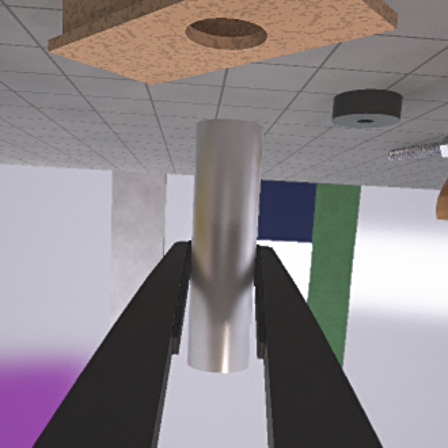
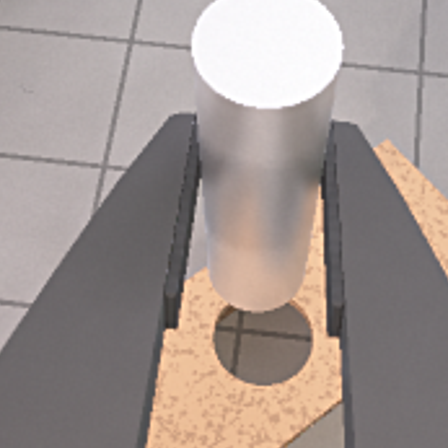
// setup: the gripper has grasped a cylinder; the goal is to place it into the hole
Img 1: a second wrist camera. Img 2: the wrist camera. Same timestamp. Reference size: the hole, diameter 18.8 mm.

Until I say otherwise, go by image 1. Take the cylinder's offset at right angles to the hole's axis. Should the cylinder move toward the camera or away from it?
toward
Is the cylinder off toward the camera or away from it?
away
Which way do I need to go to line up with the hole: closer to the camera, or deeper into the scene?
Closer to the camera.
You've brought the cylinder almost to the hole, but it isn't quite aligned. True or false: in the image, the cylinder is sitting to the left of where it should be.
False
